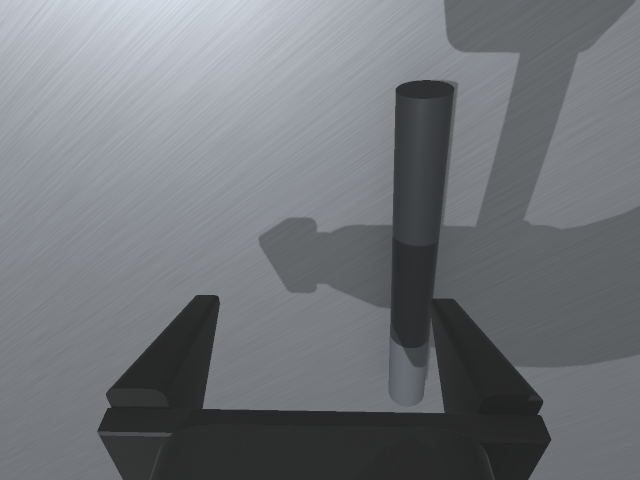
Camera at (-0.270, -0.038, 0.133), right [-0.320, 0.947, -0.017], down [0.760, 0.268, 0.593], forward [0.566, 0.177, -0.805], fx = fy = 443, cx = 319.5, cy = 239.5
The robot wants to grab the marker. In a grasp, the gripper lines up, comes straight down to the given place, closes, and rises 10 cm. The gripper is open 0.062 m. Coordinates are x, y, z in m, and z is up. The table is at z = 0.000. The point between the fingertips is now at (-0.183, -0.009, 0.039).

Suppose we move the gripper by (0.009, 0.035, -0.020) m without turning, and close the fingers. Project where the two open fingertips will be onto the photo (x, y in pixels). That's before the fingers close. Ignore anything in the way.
(321, 302) and (495, 305)

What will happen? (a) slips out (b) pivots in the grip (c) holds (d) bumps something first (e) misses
e

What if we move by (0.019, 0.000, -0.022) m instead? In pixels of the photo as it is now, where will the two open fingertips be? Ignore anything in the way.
(221, 293) and (393, 296)

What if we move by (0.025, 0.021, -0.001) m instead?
(266, 363) and (451, 366)

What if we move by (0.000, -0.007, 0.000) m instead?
(196, 294) and (409, 297)

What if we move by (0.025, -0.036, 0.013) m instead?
(69, 362) and (283, 365)
